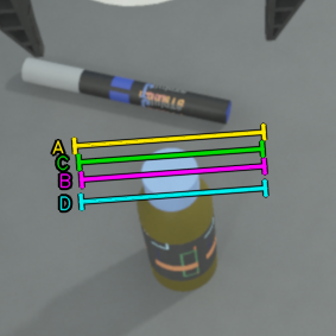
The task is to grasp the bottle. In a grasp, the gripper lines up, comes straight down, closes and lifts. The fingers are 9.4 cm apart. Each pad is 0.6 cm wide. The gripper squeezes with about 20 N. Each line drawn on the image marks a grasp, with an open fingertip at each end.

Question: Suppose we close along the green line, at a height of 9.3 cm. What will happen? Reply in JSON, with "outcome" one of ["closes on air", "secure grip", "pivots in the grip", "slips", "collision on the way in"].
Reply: {"outcome": "slips"}
